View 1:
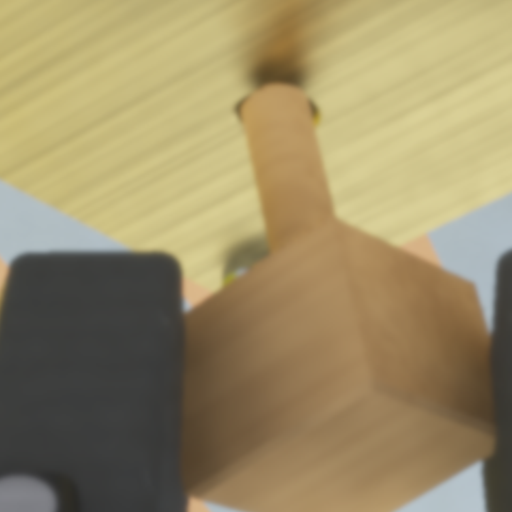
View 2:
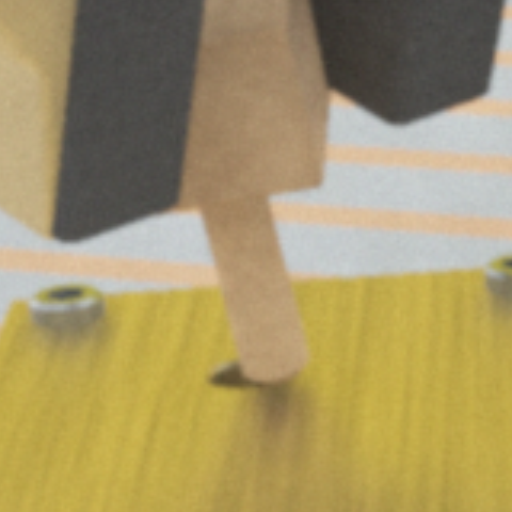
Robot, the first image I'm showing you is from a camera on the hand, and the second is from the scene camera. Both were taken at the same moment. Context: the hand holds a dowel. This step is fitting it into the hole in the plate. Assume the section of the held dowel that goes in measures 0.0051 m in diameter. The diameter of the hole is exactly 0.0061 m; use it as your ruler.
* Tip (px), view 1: [272, 97]
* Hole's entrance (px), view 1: [276, 115]
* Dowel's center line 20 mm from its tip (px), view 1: [324, 327]
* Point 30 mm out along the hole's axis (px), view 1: [268, 486]
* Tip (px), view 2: [278, 373]
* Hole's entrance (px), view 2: [249, 372]
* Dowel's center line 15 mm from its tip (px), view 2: [232, 196]
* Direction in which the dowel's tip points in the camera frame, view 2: [0.17, 0.83, 0.53]
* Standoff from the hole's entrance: 0.5 mm
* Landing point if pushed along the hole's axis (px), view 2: [279, 379]
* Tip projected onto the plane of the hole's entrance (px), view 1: [272, 92]
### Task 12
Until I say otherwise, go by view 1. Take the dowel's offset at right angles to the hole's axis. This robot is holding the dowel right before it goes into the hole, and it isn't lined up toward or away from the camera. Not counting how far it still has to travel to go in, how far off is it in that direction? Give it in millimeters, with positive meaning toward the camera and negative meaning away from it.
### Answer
+3.0 mm
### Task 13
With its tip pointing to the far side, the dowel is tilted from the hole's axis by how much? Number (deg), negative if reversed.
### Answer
1
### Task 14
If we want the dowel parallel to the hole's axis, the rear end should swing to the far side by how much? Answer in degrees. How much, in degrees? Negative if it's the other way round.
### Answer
1
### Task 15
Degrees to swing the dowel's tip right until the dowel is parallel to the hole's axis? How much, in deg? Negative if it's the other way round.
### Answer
11
